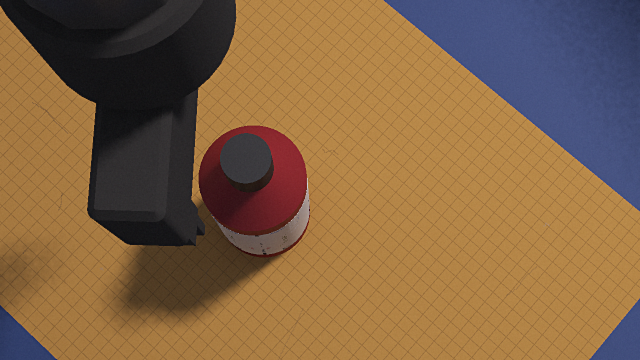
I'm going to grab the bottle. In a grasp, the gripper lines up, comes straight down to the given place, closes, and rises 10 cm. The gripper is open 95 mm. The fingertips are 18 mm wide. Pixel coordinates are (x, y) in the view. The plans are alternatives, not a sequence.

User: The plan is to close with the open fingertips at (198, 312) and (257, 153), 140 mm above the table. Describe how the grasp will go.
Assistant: A finger hits the bottle on the way in.

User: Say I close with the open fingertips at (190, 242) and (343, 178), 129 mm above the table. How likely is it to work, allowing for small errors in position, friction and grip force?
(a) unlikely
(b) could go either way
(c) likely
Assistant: a

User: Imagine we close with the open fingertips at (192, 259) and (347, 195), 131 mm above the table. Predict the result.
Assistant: The fingers miss it, and close on air.

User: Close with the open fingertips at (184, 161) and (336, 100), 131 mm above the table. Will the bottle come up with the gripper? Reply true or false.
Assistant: false

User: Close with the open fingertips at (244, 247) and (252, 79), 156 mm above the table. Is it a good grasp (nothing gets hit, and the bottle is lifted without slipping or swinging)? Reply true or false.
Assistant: true

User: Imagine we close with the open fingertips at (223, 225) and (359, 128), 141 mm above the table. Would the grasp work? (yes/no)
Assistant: no

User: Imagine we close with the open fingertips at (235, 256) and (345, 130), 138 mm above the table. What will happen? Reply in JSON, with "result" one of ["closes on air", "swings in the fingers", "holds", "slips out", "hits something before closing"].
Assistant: {"result": "closes on air"}

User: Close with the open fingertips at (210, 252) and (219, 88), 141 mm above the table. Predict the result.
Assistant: It slips out as the fingers close.
